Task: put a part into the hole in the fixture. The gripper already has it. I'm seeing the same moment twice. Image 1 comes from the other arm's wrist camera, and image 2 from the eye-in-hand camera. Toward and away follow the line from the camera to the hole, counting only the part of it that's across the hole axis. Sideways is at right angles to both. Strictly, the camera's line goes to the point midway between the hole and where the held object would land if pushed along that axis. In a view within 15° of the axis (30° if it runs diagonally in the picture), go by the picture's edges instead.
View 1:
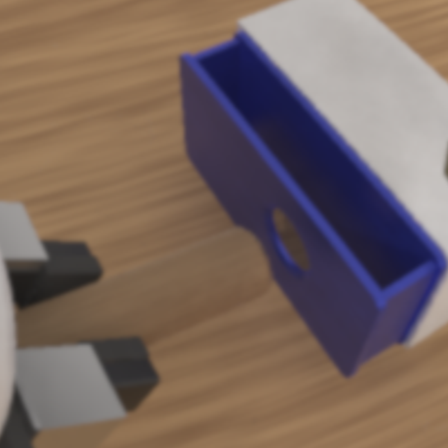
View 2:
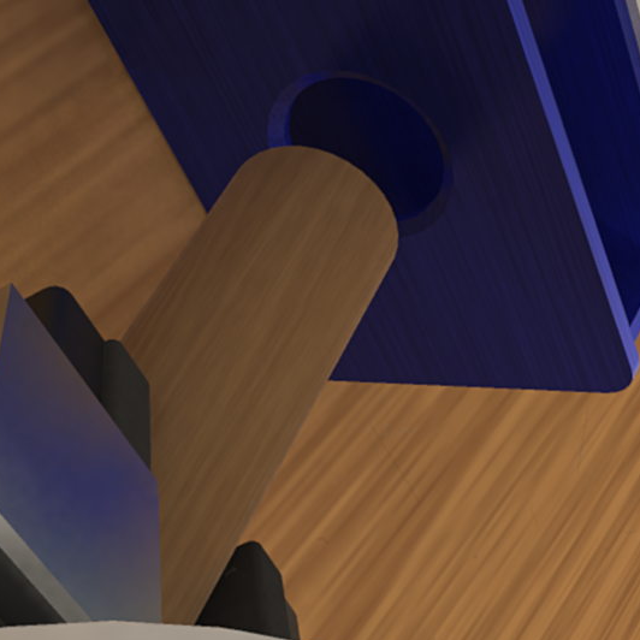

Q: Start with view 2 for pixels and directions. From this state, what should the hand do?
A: Tilt the part's tail end 3.5° left and 5.3° to the far side, pivoting on its tip. Then slide it straight in.
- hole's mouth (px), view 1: (285, 243)
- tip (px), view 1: (255, 258)
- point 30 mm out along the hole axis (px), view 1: (209, 282)
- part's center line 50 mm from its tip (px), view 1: (118, 316)
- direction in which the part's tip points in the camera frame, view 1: [0.90, -0.27, 0.35]
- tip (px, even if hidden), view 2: (316, 213)
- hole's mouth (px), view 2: (356, 159)
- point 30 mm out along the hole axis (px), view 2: (253, 298)
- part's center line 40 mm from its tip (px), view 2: (191, 416)
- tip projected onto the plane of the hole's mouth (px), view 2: (356, 159)
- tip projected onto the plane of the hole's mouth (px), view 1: (285, 242)
